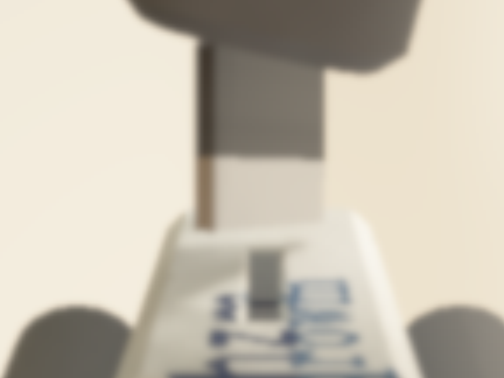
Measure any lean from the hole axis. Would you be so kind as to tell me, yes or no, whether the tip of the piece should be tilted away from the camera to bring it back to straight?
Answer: Yes

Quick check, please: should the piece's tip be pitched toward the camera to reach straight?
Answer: No

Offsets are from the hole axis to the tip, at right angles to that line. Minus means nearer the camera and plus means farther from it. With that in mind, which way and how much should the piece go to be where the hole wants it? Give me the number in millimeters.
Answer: -3.0 mm
